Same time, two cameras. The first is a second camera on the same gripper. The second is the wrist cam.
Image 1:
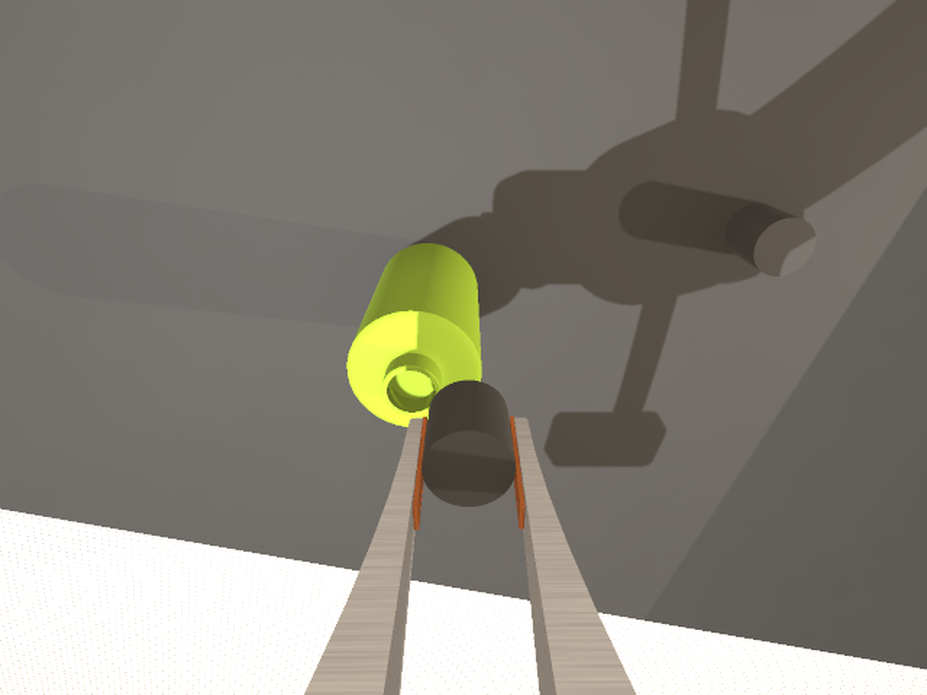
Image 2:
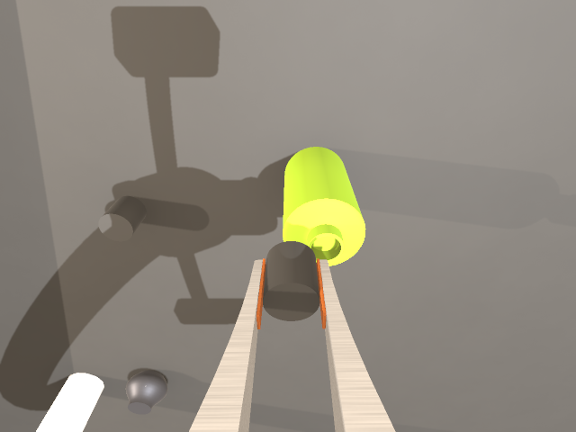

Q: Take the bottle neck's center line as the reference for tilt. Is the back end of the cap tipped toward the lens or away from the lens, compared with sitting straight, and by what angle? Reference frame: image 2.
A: Away from the lens, 3°
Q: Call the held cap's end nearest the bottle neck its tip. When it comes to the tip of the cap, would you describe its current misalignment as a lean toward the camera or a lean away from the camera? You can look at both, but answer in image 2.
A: Toward
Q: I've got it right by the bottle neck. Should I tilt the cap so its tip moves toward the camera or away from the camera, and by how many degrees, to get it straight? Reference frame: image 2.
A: Tip away from the camera, 3°
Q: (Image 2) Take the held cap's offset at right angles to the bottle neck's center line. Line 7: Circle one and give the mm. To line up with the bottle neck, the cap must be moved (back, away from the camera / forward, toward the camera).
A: Back, away from the camera, 3.3 mm
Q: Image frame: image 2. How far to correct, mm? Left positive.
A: -19.2 mm
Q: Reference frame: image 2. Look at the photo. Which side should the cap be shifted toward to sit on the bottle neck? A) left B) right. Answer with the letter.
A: B
